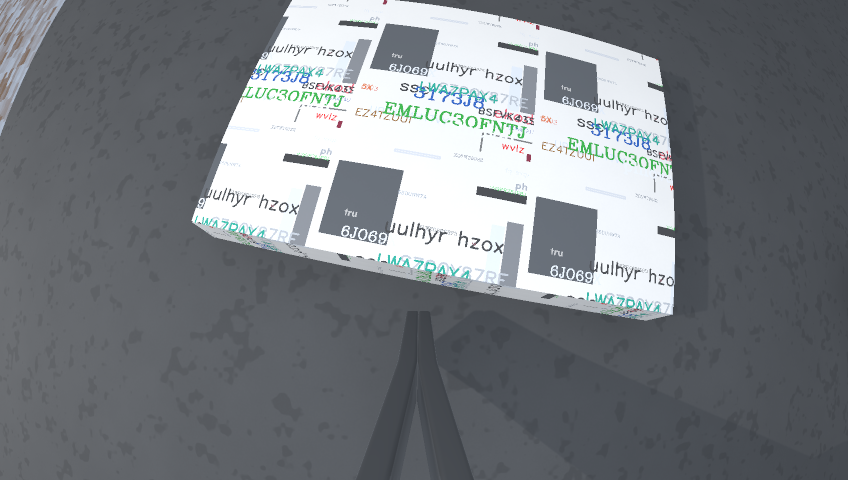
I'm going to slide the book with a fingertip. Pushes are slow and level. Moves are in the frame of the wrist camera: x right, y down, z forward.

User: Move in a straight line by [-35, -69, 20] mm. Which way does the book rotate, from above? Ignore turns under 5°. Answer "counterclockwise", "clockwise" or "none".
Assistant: clockwise
